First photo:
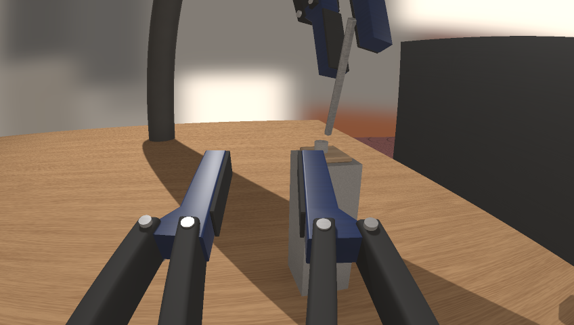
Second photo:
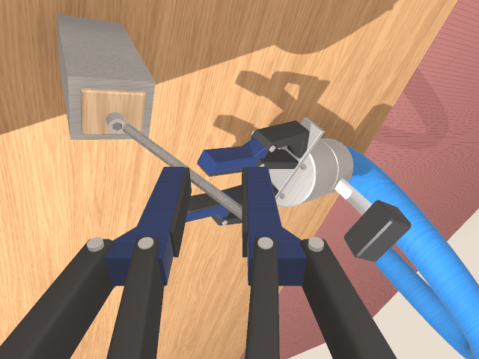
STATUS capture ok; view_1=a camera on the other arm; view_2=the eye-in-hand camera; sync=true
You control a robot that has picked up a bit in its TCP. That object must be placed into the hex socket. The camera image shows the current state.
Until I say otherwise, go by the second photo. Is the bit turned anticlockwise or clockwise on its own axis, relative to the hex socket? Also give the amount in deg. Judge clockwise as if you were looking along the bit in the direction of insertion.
Unclear from this view: somewhere between 9° anticlockwise and 37° anticlockwise. A closer look or another angle would help.

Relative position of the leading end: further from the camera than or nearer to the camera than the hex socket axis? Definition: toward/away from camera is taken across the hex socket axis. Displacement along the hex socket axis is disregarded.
Nearer

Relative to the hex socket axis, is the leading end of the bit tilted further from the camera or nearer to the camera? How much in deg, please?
13° nearer

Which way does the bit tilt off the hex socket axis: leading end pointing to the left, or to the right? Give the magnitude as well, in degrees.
27° left

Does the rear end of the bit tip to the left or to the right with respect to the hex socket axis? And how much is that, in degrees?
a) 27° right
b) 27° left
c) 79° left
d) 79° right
a
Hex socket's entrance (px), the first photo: (321, 141)
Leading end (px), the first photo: (327, 133)
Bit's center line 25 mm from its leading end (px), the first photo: (335, 99)
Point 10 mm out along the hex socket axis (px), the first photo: (322, 125)
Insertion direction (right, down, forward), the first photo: [-0.02, 0.96, 0.28]
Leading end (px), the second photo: (125, 127)
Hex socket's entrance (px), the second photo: (117, 126)
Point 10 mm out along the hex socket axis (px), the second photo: (121, 137)
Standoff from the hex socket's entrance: 5.3 mm
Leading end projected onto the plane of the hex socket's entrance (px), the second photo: (123, 121)
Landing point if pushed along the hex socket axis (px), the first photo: (327, 142)

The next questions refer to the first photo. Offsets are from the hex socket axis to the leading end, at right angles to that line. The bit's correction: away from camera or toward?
Away from the camera.

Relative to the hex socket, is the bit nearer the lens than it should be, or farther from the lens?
Nearer
